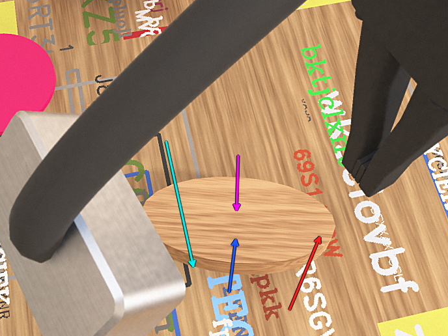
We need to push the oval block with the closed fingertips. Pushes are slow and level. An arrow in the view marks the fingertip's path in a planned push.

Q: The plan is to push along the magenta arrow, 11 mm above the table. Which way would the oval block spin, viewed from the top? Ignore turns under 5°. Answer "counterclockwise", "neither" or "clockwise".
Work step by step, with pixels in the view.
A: The push goes from (238, 155) to (236, 209).
In the view, it goes mostly down.
The center of mass is at (237, 225).
The push's line passes through the center of mass.
Pushing down, through the center of mass, slides it with almost no turn.
Answer: neither
